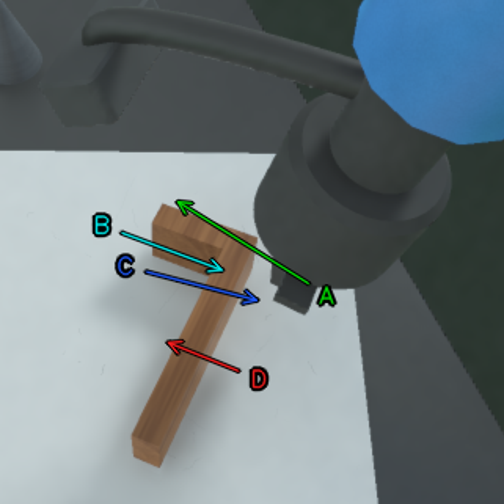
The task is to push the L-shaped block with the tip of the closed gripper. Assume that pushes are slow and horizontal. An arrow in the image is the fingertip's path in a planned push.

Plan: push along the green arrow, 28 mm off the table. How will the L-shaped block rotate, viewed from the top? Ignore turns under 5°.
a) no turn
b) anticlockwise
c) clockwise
b
